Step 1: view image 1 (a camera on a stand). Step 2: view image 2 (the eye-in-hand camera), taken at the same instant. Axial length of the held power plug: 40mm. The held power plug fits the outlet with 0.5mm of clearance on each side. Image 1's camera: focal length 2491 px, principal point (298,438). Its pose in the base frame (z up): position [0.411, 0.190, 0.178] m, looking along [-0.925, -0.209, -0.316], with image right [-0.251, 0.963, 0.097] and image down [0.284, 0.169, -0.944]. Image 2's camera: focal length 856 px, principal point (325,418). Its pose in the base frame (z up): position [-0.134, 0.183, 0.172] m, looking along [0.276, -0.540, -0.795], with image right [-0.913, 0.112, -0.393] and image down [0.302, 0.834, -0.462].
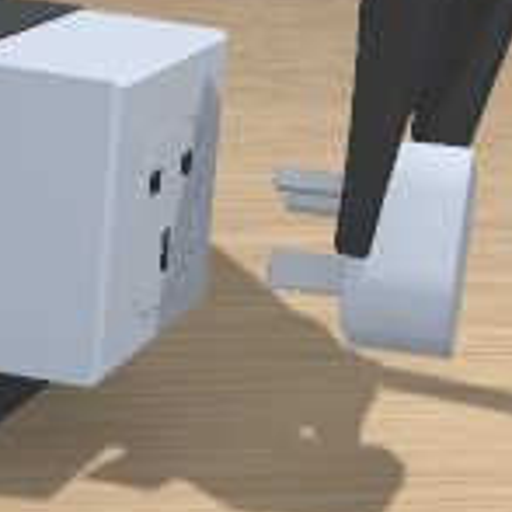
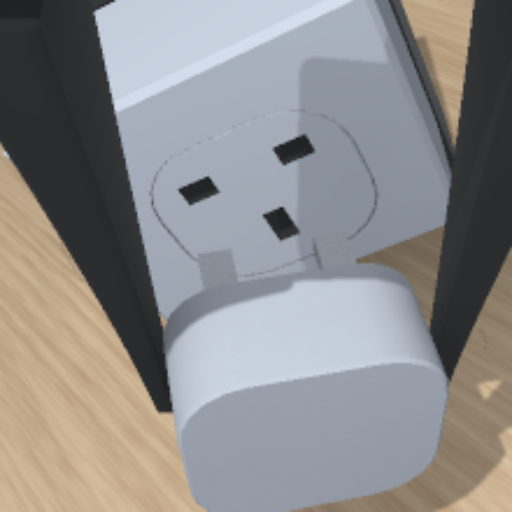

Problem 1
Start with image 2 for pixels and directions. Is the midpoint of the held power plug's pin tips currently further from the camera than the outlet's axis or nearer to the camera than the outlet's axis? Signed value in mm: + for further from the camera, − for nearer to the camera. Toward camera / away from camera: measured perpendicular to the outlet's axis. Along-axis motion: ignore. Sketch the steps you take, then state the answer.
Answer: Image 2: leading end at (275,284), outlet at (266,201)
Image 1: leading end at (274,232), outlet at (167,215)
Let g be the gap along the axis, d the offset away from image 2's camera, and s the offset to the right in image 2
s ≈ 0.0 mm
In image 2 it looks 16.0 mm out along the axis: 0.68 g + 0.73 d = 16.0
In image 1 it looks 22.7 mm out along the axis: 0.96 g - 0.04 d + 0.27 s = 22.7
Solving: g = 23.6 mm, d = -0.1 mm
=> -0.1
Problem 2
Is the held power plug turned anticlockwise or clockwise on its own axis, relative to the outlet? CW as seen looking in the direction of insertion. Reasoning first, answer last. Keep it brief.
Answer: Across its leading end, its midline runs from (204,295) to (344,272)
Matched to the outlet, that would run from (213,313) to (338,253)
So it's rolled about 23° clockwise
=> Clockwise
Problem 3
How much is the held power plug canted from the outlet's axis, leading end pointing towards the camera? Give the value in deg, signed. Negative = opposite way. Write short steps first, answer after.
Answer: Leading end at (275,284)
30 mm back along its center line: (305,401)
If it were straight, that would be at (288,408)
The difference has a component of 4.1 px nearer to the camera
At about 3.1 px/mm, that's 4.1 / 3.1 = 1.3 mm
Its rear end leans asin(1.3 / 30) = 2° that way, so its leading end points further from the camera
=> -2
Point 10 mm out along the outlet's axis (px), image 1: (212,223)
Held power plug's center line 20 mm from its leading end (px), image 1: (368,244)
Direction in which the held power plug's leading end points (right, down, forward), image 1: [-0.99, -0.13, 0.10]
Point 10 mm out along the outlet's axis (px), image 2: (270,235)
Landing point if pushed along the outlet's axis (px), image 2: (266,201)
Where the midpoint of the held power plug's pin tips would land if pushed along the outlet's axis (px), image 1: (167,215)
